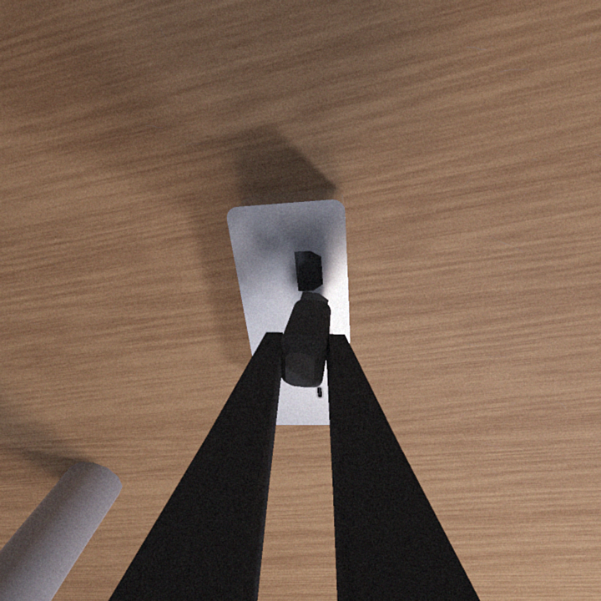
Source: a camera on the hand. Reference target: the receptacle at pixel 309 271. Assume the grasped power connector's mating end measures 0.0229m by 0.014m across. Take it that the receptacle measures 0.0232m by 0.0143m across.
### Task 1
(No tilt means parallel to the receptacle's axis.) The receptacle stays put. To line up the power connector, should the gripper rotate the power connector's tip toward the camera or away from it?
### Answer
Rotate the tip 3° away from the camera.
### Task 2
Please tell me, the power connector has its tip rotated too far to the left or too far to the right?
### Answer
Too far to the right.
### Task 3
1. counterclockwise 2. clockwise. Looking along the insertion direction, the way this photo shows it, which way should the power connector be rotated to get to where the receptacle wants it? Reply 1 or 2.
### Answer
1
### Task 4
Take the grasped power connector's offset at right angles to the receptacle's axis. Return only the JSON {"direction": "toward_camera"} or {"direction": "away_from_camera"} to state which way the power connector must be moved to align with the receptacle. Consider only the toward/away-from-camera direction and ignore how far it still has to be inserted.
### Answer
{"direction": "toward_camera"}
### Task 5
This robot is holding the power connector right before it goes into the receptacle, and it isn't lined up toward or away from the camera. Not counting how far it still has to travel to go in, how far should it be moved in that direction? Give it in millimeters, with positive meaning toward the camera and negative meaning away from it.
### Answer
+18.2 mm
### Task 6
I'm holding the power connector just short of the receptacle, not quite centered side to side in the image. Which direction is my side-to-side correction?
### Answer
Leftward.
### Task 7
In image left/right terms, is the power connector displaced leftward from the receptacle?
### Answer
No
